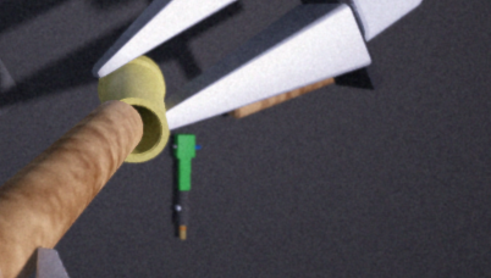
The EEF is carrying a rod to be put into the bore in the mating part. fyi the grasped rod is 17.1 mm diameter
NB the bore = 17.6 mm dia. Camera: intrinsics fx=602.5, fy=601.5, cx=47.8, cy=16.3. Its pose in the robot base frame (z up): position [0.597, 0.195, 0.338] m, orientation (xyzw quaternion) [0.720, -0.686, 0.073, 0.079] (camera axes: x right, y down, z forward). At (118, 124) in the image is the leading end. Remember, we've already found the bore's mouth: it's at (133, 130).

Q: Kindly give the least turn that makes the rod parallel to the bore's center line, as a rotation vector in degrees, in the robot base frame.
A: [17, -3, 5]
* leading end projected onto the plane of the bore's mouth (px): (118, 119)
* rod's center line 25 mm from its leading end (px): (93, 149)
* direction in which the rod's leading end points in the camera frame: [0.40, -0.13, 0.91]
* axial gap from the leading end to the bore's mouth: 3.9 mm
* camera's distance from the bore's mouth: 20.4 cm
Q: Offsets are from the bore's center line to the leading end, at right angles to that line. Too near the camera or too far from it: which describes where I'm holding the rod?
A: Too near the camera.
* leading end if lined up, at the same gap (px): (133, 135)
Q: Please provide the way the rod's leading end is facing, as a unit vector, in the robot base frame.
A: [0.14, -0.58, -0.80]
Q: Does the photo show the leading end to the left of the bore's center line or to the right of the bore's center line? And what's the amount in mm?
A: 4.7 mm left
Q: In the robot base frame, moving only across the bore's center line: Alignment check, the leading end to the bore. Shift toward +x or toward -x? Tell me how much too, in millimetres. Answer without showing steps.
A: 3.4 mm -x
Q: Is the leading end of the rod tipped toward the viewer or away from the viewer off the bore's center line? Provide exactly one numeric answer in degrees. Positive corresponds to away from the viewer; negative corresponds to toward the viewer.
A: 6.3
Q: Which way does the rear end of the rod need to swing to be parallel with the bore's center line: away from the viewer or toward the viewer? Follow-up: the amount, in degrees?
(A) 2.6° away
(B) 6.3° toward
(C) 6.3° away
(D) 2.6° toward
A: C
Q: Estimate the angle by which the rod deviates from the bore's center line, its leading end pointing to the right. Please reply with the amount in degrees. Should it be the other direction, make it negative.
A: 16.6
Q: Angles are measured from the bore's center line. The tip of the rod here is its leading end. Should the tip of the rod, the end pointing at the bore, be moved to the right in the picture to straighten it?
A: No
